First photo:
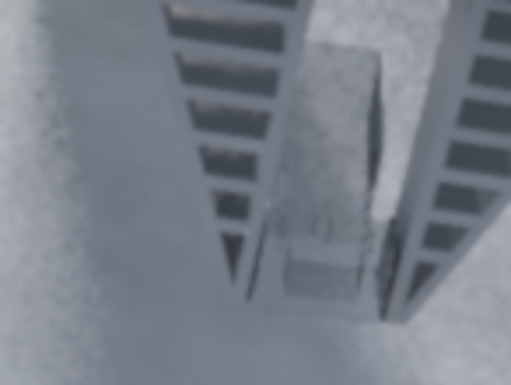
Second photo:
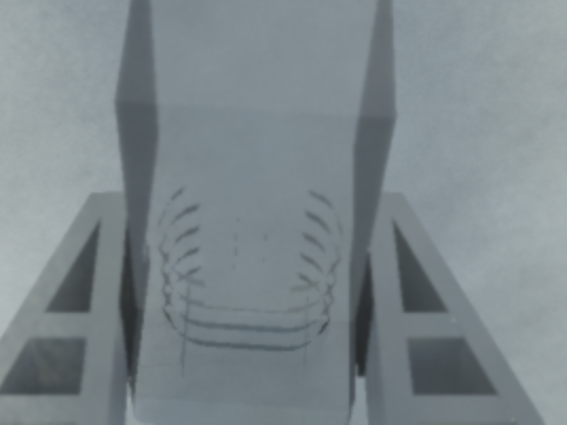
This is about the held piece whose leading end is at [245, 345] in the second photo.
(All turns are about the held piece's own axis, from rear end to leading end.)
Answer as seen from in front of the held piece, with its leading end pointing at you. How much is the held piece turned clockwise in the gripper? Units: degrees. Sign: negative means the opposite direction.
-3.3
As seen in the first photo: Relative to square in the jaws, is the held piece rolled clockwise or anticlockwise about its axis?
anticlockwise
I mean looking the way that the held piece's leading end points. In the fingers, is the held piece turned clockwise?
yes
